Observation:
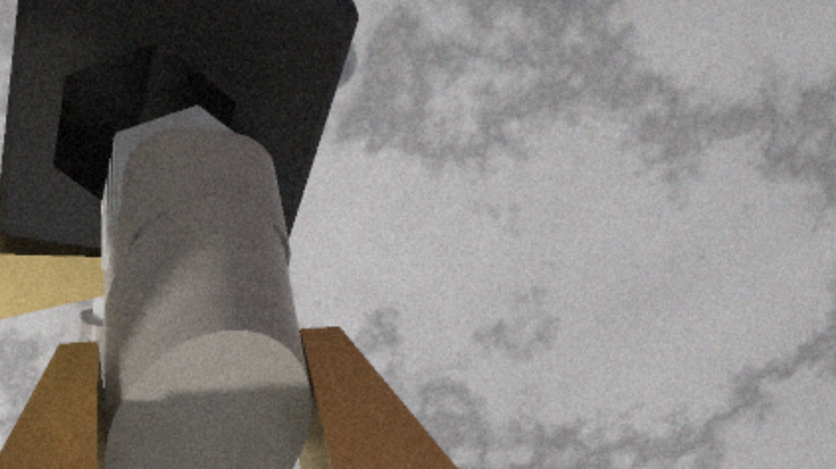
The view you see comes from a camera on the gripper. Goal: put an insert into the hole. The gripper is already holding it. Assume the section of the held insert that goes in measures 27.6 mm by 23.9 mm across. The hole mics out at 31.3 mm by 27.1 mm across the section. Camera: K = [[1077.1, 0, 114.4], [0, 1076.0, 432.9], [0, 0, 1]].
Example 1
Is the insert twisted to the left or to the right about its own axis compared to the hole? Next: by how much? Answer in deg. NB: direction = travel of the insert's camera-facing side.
0°
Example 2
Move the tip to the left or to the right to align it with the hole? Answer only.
left
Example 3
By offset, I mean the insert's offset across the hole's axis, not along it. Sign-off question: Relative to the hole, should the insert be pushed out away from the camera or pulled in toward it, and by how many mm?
In toward the camera, 7 mm
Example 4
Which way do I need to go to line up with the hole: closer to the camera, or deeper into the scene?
Closer to the camera.
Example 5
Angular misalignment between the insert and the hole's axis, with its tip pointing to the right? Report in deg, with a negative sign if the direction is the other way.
-1
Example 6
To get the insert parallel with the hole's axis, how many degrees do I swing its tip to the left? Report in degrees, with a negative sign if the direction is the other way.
-1
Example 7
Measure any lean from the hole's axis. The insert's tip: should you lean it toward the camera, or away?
away
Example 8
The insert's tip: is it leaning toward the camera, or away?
toward
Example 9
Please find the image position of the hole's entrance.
[142, 135]
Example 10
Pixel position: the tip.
[180, 175]
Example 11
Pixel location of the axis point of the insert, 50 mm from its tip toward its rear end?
[201, 400]
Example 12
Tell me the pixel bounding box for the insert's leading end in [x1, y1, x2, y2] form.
[106, 108, 255, 235]
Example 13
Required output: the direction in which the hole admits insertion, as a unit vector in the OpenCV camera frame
[0.01, -0.68, 0.74]
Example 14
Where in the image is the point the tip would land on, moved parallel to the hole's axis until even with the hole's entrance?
[179, 170]
